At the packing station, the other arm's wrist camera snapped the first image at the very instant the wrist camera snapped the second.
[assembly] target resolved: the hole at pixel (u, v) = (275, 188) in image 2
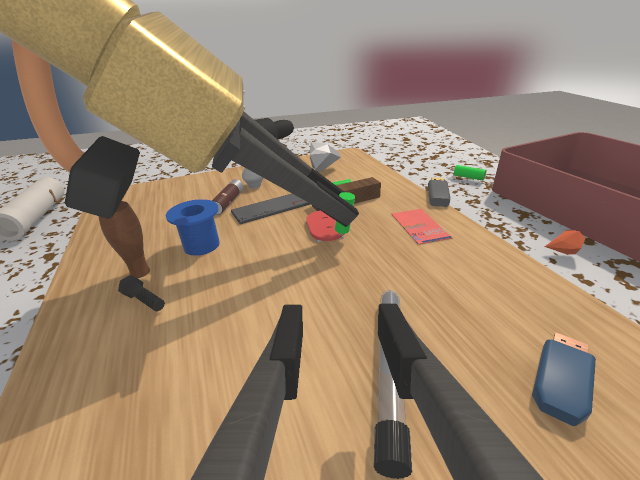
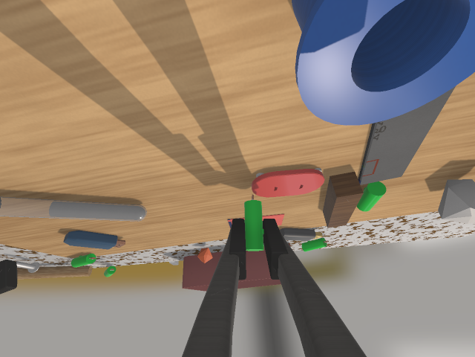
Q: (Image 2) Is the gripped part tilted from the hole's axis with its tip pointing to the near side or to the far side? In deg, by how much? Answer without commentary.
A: 6 degrees to the near side
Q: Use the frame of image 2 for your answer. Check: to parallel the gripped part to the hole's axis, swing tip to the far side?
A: yes
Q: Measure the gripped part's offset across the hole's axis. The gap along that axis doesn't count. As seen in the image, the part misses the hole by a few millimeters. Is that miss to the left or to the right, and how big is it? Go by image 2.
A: To the left, 15.5 mm
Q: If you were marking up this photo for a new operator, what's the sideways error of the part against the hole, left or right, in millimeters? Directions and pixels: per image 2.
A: Left, 15.5 mm
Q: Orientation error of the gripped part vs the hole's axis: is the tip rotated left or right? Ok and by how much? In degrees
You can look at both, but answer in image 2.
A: 5 degrees right
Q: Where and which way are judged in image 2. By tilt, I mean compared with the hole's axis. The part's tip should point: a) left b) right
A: a
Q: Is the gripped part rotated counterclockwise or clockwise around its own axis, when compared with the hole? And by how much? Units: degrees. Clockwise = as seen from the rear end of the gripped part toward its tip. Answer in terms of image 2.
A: Unclear from this view: probably between 29 degrees clockwise and 10 degrees counterclockwise. I'd look again from closer, or from another side.
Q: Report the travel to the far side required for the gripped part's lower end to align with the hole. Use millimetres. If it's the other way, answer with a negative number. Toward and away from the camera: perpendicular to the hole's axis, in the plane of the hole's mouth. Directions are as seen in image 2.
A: -4.2
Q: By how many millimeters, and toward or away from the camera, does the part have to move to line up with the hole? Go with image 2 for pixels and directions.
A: 4.2 mm toward the camera.
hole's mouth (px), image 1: (329, 227)
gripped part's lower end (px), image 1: (341, 234)
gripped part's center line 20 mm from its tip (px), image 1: (344, 213)
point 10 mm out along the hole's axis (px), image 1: (329, 216)
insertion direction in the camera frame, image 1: [0.04, 0.84, 0.54]
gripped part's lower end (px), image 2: (252, 195)
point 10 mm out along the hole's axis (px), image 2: (278, 203)
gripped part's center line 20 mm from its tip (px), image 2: (253, 225)
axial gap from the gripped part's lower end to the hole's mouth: 0.5 mm
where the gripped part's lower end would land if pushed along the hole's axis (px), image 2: (252, 194)
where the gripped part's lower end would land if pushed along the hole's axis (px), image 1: (341, 235)
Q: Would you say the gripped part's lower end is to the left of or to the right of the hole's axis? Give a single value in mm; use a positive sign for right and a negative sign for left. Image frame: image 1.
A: 9.3
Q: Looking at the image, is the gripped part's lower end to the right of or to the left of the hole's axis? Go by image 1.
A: right
